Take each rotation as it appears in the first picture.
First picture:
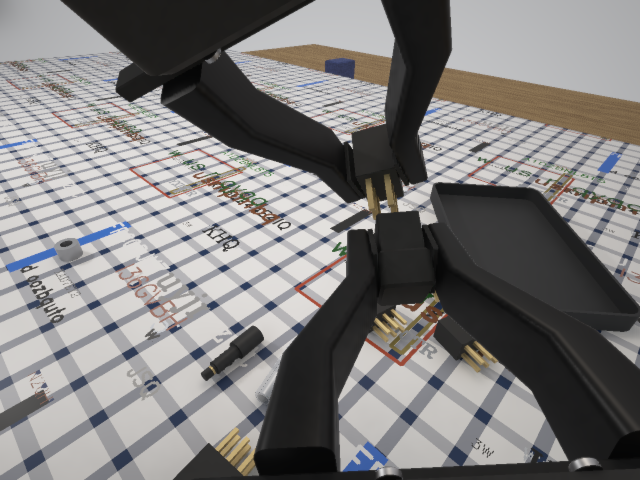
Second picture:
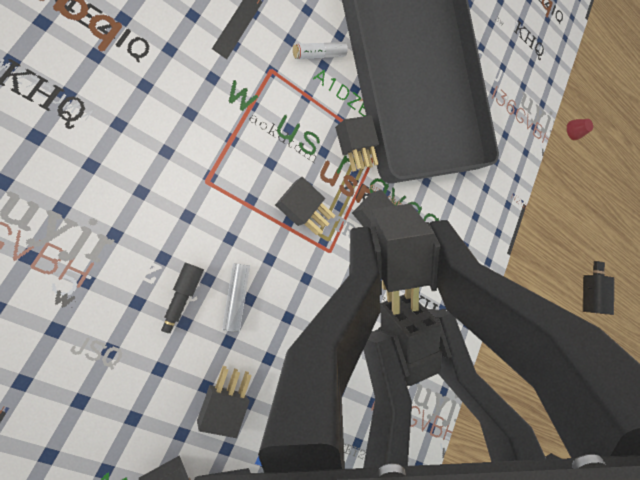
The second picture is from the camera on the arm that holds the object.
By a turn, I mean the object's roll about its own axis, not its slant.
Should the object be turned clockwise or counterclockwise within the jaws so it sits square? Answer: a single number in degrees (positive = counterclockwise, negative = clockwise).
7.7
